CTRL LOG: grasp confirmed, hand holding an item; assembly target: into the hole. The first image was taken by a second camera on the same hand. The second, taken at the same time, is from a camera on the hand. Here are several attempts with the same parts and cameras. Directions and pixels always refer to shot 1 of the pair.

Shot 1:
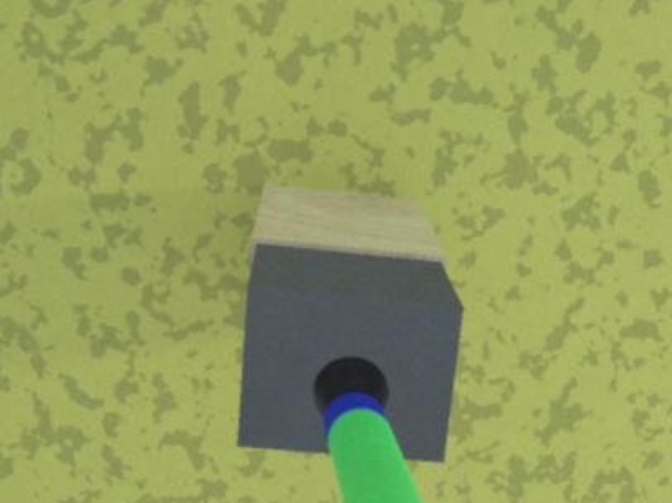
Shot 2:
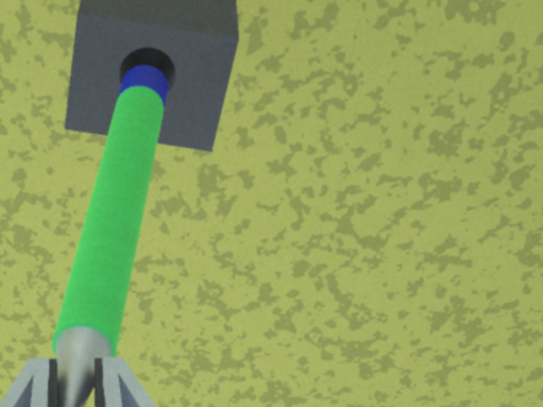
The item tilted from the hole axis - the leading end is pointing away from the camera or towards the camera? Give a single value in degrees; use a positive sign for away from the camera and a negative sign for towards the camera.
1
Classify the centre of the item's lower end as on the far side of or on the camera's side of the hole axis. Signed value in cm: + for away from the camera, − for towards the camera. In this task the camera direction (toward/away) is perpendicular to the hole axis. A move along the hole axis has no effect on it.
0.2
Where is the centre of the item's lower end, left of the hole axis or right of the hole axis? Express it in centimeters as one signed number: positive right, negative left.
0.0
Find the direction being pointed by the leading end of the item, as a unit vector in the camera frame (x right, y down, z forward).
[-0.17, -0.33, 0.93]

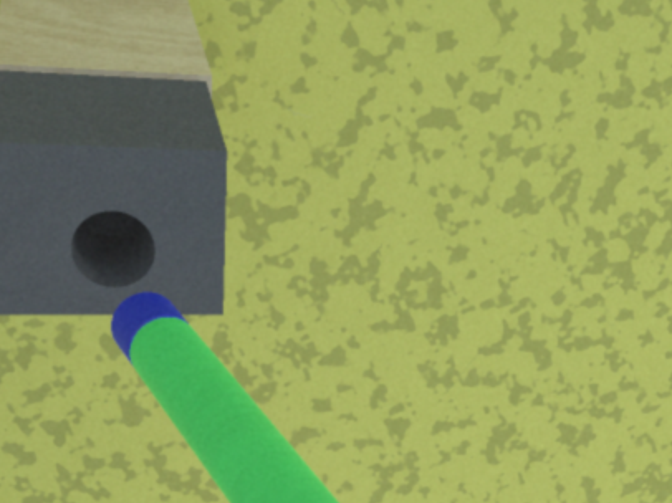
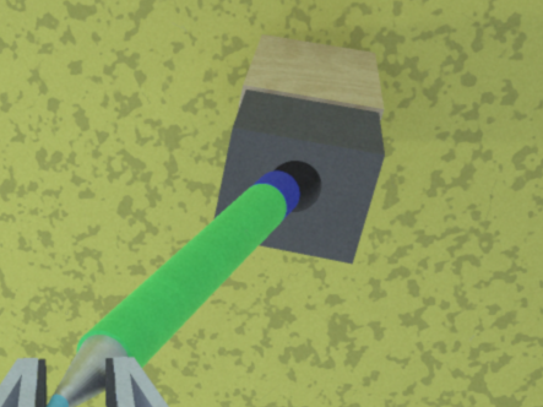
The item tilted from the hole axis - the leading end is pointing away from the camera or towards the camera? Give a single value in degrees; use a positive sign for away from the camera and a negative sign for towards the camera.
1
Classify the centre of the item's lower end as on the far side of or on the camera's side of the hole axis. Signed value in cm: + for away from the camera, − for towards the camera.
0.4
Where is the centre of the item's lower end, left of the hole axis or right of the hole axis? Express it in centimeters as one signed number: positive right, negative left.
0.4
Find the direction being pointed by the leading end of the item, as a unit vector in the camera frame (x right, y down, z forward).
[-0.48, -0.48, 0.73]

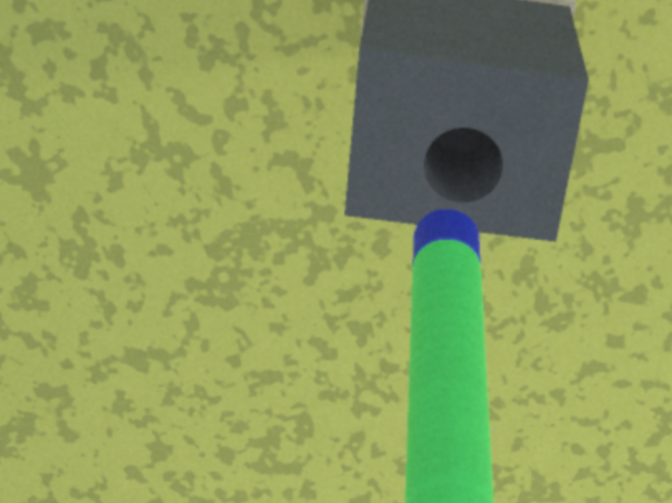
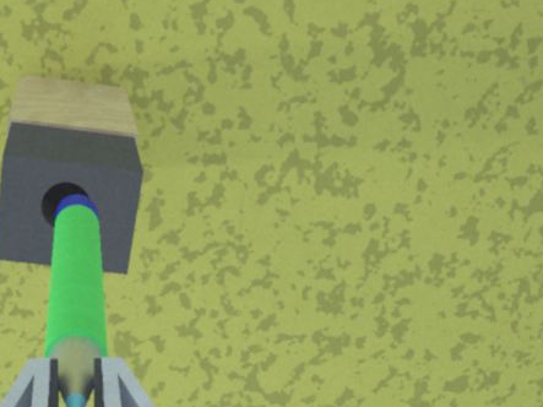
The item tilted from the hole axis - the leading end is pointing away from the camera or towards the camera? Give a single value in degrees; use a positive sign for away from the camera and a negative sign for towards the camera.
-2
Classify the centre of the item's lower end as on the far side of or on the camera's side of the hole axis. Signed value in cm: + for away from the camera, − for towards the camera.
0.4
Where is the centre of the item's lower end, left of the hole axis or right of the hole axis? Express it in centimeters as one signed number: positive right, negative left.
-0.3
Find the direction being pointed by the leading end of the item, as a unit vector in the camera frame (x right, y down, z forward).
[-0.01, -0.63, 0.78]

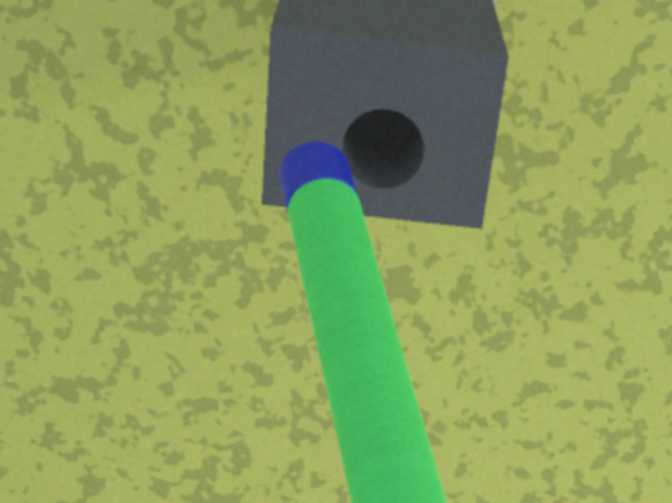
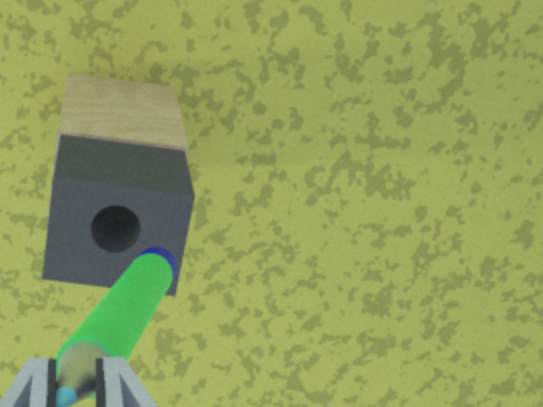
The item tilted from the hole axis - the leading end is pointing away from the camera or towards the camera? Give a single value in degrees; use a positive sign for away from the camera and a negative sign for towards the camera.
-12
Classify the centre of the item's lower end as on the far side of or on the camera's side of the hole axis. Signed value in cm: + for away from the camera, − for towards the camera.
-0.2
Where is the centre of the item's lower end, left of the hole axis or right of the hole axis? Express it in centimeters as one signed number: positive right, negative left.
-1.1
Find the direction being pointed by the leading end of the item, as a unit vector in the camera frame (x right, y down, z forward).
[-0.21, -0.71, 0.67]

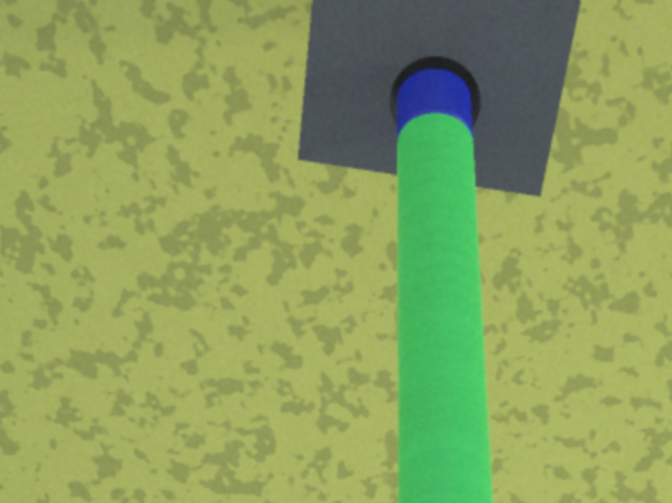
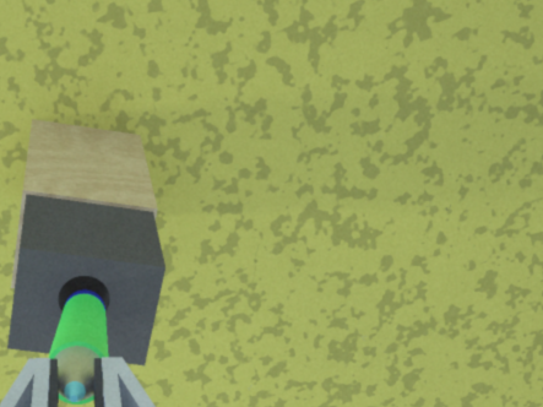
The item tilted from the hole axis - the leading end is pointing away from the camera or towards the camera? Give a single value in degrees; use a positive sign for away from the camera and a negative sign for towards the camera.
-20
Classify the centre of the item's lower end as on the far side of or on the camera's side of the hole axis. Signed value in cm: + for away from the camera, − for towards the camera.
-0.2
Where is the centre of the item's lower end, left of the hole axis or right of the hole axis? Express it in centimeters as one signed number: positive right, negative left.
0.0
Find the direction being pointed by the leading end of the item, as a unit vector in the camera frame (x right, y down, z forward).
[-0.03, -0.80, 0.59]

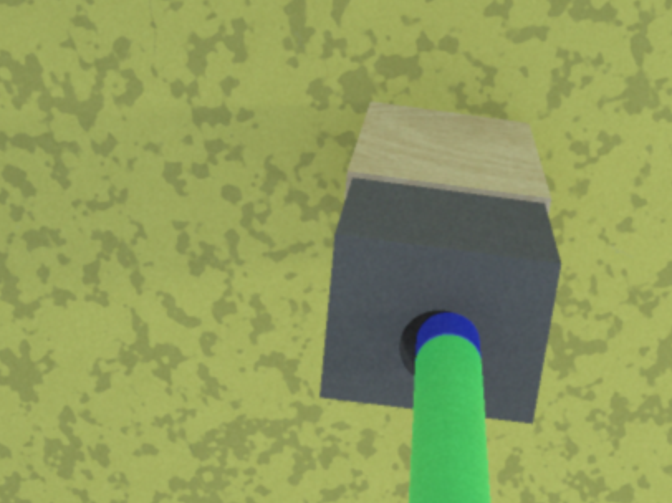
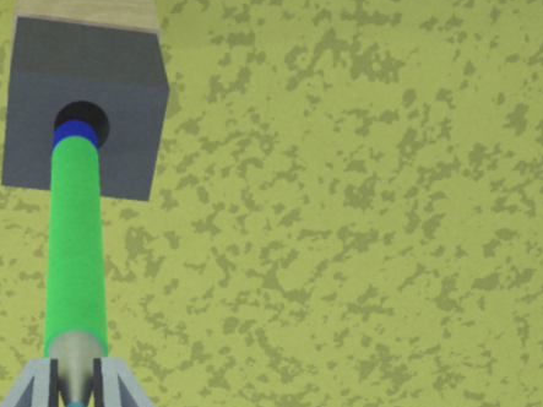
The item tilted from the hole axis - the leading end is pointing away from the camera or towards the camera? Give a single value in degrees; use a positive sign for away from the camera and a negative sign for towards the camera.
-2
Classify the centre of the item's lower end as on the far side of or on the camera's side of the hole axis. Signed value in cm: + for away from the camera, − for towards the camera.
-0.2
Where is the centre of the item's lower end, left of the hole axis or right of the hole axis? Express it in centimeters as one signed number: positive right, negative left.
0.2
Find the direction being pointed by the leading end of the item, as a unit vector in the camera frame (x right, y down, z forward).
[-0.01, -0.47, 0.88]
